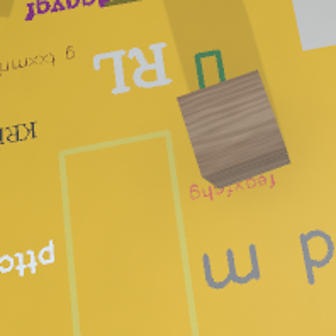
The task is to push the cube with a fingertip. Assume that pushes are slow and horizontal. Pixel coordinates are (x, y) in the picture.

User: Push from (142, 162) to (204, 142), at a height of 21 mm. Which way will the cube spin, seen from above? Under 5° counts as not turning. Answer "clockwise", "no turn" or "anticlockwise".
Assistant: no turn

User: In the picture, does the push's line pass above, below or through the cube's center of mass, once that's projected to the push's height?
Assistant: Through it
